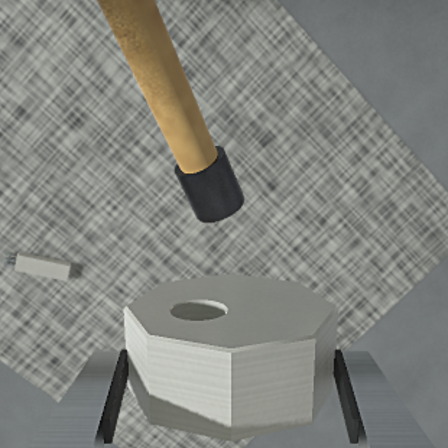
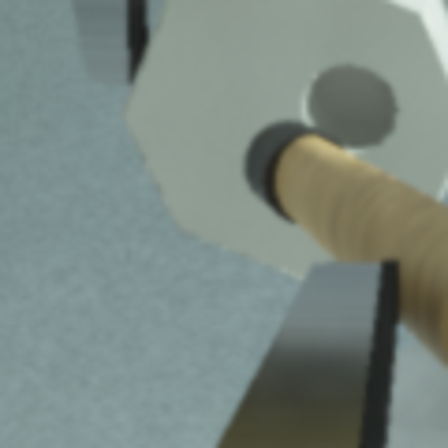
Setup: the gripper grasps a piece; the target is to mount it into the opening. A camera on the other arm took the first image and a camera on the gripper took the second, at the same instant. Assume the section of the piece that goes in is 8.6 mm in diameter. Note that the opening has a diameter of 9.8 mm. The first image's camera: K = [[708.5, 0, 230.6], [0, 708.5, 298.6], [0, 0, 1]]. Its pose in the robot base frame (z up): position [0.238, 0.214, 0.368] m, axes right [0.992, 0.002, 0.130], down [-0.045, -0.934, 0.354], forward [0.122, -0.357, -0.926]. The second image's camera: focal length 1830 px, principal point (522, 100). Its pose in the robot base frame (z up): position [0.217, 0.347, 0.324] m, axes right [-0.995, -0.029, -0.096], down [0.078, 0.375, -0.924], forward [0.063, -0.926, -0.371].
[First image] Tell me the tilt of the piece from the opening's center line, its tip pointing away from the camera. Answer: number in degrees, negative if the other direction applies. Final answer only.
15
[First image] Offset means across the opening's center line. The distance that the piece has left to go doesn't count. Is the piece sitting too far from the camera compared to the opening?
No
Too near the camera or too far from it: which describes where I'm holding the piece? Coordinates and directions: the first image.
Too near the camera.
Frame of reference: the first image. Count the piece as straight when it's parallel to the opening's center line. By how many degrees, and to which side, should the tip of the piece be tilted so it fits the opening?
22° to the left
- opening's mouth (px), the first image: (198, 309)
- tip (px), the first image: (221, 208)
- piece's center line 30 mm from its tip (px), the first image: (140, 31)
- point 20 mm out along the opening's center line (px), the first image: (196, 196)
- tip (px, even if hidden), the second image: (286, 163)
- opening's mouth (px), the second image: (350, 109)
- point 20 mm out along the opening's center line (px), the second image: (326, 190)
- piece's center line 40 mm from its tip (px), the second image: (408, 252)
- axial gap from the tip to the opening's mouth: 18.4 mm
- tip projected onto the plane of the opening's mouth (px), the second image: (312, 90)
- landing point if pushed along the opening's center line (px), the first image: (221, 314)
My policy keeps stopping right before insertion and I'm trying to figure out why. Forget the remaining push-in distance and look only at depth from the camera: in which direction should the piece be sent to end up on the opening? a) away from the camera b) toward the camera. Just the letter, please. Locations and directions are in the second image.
a
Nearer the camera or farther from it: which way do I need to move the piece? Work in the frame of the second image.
Farther from it.
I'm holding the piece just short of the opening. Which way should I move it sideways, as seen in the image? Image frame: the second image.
Right.
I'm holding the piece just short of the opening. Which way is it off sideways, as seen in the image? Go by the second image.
Left.
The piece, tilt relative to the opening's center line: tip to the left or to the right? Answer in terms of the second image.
left
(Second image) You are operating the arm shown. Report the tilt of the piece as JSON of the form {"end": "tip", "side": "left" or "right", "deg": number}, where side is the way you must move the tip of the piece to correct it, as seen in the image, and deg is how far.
{"end": "tip", "side": "right", "deg": 16}
